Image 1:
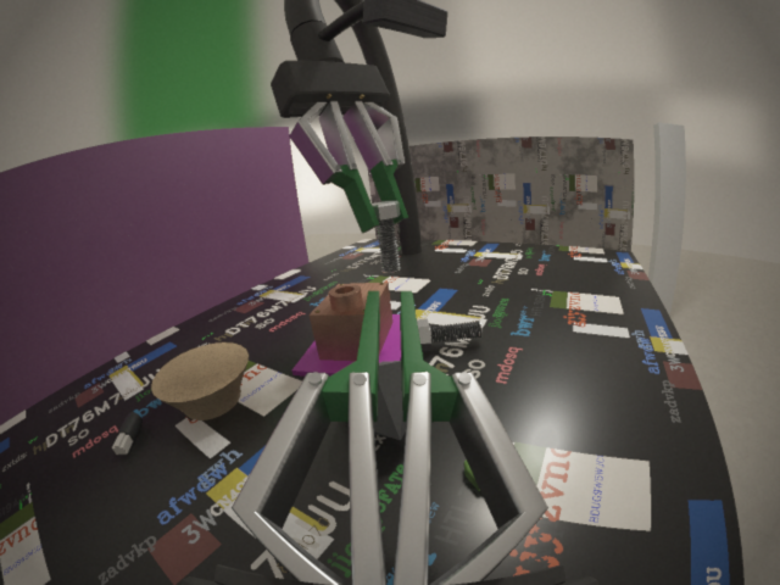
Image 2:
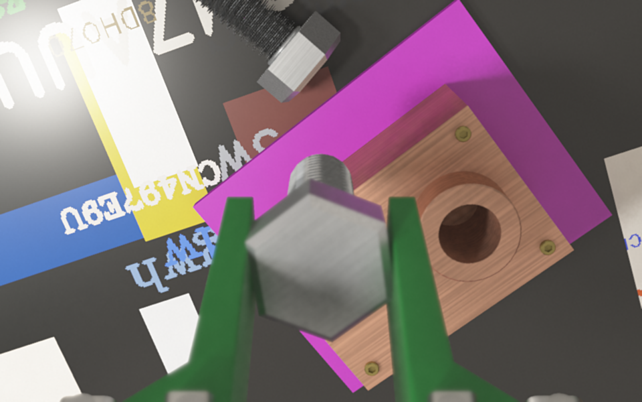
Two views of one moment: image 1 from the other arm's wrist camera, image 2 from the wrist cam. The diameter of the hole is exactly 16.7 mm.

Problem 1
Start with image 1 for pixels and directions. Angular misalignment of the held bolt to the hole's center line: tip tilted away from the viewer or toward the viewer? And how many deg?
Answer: 0 degrees

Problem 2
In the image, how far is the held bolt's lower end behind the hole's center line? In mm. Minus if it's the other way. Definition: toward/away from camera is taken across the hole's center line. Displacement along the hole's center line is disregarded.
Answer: 9

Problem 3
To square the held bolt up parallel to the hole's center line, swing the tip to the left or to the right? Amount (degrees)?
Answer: 1 degree left

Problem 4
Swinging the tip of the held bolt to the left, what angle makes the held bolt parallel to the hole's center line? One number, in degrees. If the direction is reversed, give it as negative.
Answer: 1
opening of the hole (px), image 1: (344,290)
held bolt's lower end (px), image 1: (391,270)
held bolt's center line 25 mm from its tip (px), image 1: (387,242)
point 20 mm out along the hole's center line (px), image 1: (340,267)
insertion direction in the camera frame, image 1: [0.11, 0.93, 0.36]
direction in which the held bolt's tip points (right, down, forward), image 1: [0.13, 0.93, 0.35]
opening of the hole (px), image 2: (469,234)
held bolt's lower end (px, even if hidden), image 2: (321,183)
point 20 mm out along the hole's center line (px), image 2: (484,261)
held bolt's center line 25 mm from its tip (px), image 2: (321,214)
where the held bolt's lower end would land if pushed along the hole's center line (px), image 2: (321,174)
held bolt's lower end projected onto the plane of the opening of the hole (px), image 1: (392,279)
